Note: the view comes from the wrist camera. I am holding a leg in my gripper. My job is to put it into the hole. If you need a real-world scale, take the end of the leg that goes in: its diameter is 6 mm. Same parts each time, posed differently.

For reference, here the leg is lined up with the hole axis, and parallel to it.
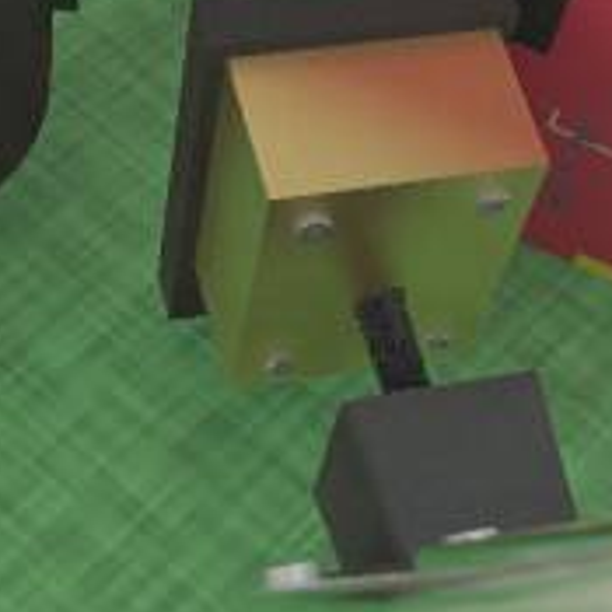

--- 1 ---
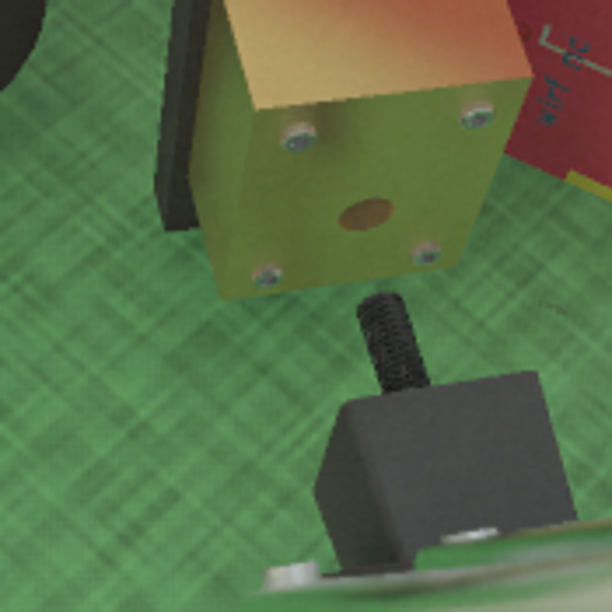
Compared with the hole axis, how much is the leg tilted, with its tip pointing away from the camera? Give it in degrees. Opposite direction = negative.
2
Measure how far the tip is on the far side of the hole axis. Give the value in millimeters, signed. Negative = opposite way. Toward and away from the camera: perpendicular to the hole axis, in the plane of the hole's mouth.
0.7
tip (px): (379, 304)

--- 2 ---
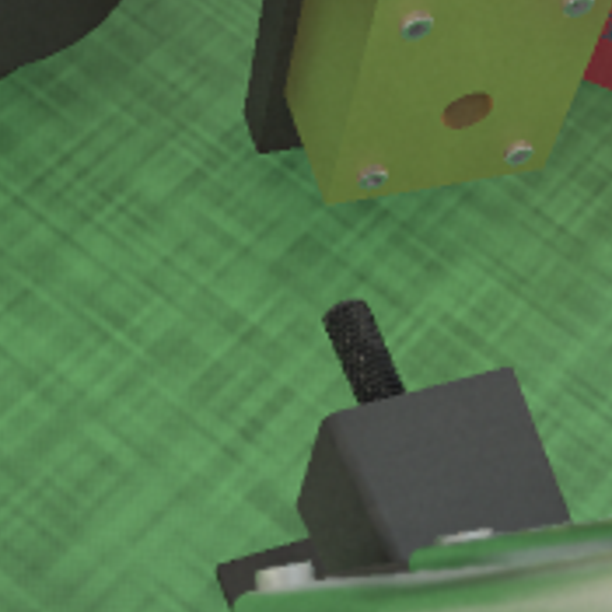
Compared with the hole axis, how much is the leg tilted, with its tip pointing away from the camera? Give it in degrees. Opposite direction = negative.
-1
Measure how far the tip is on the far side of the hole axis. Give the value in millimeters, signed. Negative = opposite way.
-9.8
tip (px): (344, 312)

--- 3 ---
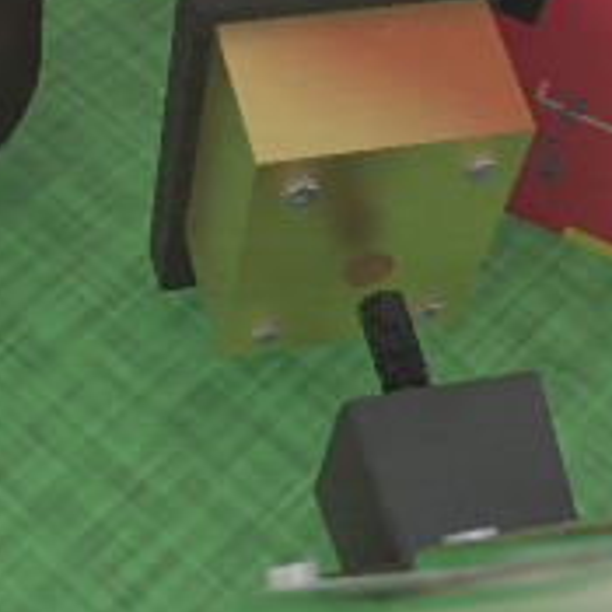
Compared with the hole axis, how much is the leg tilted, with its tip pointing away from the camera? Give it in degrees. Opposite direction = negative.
-1
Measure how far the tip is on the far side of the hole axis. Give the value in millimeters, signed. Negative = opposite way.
0.2
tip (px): (379, 302)

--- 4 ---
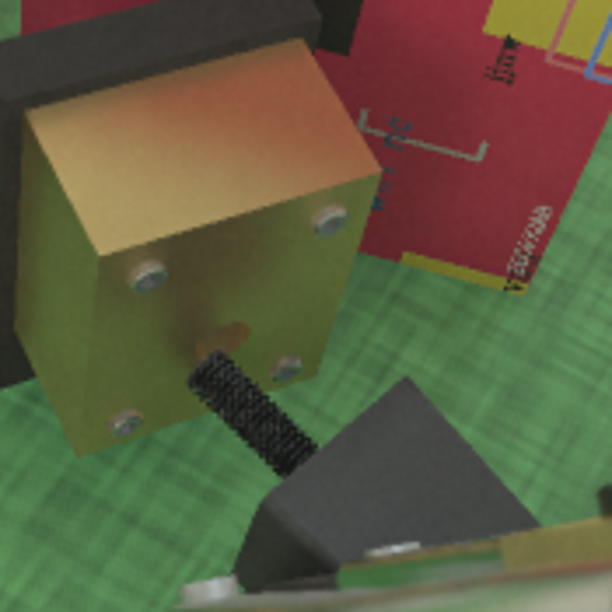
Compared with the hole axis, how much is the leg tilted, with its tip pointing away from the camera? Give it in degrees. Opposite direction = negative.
-11
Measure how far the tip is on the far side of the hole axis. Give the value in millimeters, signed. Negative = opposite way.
1.4
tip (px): (204, 367)

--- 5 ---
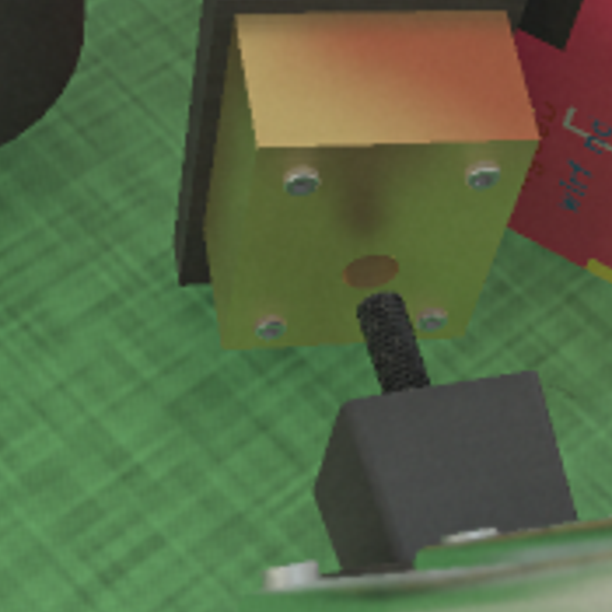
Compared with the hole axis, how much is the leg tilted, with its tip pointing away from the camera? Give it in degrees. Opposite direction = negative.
-3
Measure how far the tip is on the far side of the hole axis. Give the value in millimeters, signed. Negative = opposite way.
-1.5
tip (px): (379, 304)

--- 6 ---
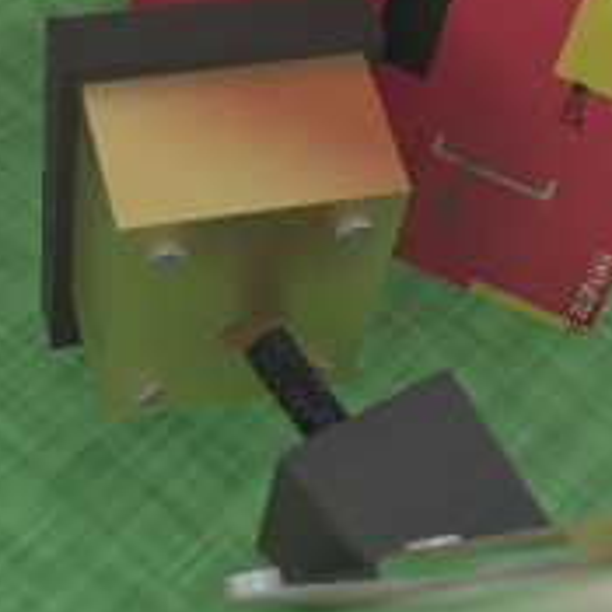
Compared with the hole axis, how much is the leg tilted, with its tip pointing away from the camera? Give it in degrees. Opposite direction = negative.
-4
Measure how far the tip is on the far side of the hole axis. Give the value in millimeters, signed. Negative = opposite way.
1.4
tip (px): (264, 342)

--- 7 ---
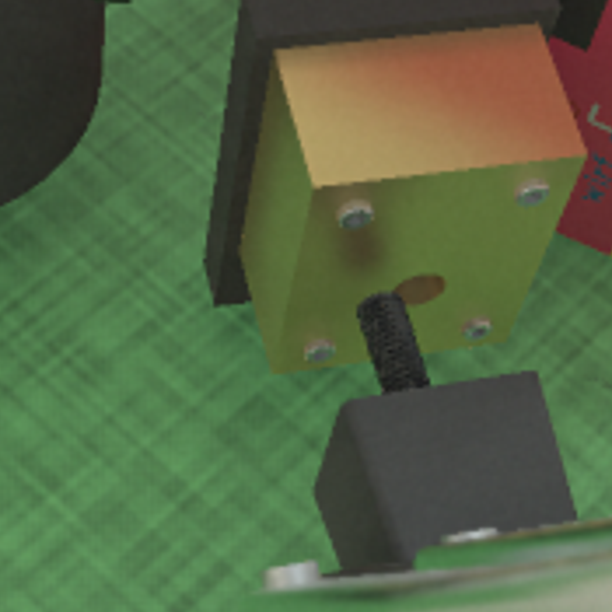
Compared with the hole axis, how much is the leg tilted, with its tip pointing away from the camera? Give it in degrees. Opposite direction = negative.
0
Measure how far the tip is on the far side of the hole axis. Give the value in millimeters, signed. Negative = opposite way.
-5.1
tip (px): (379, 304)
